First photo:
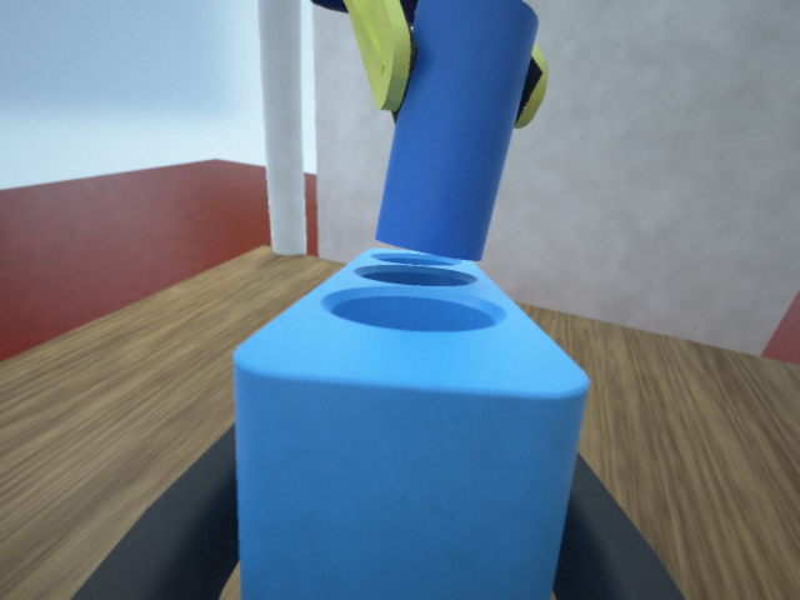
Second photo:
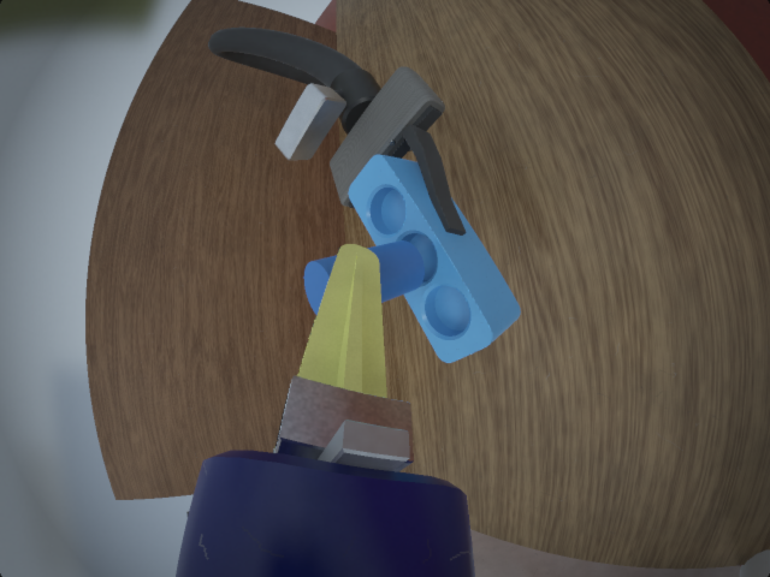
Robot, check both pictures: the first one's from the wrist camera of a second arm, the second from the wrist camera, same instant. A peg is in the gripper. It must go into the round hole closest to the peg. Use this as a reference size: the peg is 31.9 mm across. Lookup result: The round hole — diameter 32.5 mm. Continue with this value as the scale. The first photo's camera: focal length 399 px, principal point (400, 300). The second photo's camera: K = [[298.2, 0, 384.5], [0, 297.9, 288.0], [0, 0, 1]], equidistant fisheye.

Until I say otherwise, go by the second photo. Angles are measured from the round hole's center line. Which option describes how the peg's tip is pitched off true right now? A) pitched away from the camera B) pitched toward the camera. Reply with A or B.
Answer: B

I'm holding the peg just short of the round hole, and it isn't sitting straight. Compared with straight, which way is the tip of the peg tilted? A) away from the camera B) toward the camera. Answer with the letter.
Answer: B

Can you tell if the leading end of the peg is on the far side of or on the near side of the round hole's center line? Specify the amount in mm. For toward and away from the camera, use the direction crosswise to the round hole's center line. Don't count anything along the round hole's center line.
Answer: 2 mm to the far side

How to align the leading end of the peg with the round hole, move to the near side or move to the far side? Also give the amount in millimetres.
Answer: 2 mm to the near side

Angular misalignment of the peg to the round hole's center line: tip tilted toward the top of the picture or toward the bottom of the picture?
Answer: up

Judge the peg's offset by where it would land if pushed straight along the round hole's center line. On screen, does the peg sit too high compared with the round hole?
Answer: No
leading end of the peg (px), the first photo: (427, 248)
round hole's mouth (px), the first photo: (415, 274)
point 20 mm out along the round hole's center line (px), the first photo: (420, 204)
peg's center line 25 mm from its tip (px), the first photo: (446, 161)
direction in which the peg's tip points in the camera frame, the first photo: [-0.19, 0.96, 0.22]
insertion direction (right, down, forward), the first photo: [-0.06, 0.97, 0.22]
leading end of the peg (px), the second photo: (405, 266)
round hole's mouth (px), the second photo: (413, 258)
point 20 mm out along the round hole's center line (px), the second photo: (393, 263)
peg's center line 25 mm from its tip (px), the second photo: (374, 275)
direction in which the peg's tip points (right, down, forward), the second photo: [0.74, -0.26, 0.62]
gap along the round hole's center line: 8 mm
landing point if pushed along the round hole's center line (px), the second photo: (412, 264)
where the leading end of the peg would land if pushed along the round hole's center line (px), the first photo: (425, 273)

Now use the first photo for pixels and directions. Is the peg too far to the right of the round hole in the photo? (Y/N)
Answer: Y
